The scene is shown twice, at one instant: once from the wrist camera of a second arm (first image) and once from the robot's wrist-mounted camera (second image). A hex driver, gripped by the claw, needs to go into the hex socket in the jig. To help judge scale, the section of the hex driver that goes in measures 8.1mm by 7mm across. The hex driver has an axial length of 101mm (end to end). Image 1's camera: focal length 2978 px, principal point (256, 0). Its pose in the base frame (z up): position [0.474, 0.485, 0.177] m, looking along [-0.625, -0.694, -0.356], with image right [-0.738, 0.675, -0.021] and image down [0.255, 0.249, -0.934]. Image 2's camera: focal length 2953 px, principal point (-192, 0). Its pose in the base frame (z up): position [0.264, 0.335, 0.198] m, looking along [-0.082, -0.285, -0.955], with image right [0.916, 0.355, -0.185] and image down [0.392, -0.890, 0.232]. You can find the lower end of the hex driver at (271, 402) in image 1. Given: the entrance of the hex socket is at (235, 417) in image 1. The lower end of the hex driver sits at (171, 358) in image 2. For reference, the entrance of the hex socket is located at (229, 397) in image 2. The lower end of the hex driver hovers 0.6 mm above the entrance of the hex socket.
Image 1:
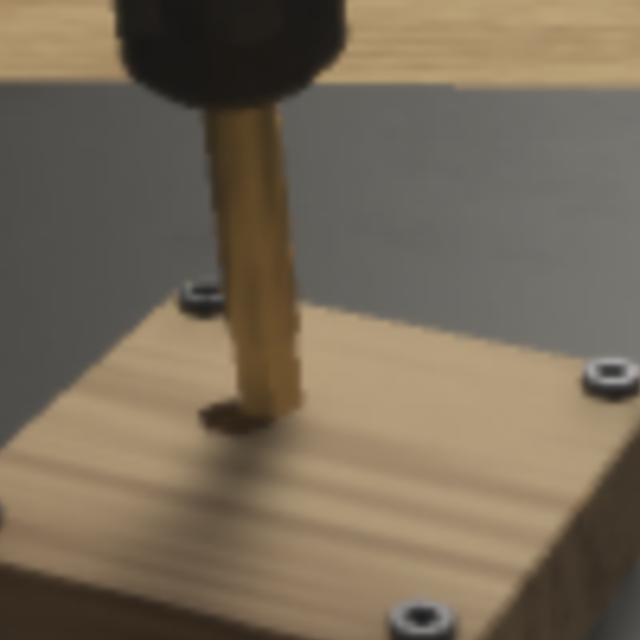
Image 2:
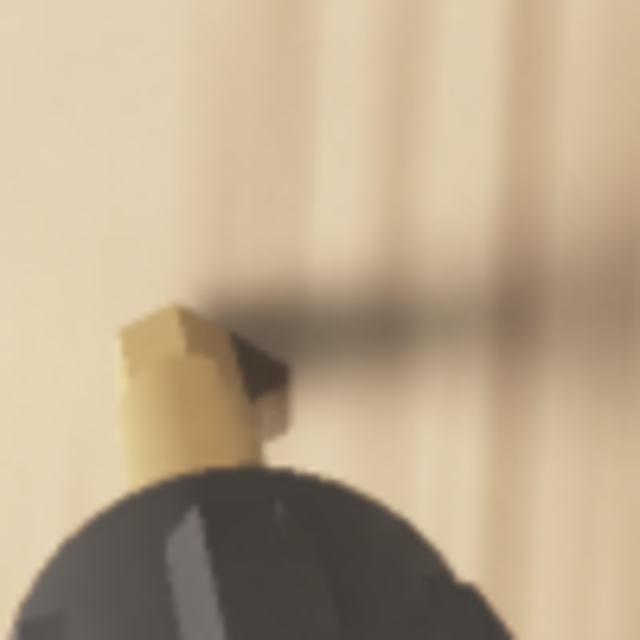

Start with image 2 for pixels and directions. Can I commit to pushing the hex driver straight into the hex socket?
No. Tilt the hex driver's back end 8° left, pivoting on its leading end. Shift the hex driver 4.0 mm right and 2.2 mm away from the camera. Then slide it straight in.
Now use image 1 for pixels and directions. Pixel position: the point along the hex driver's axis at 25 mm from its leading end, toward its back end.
(251, 211)
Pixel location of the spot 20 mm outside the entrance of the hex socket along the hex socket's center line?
(231, 252)
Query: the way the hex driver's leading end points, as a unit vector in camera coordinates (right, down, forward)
[0.09, 0.88, 0.47]
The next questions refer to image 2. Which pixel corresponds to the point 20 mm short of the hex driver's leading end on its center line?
(198, 482)
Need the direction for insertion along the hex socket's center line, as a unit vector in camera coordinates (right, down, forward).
[0.18, -0.23, 0.96]
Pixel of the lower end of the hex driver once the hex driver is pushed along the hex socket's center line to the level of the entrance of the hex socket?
(172, 355)
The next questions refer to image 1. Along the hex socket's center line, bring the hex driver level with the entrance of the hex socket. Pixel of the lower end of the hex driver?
(271, 407)
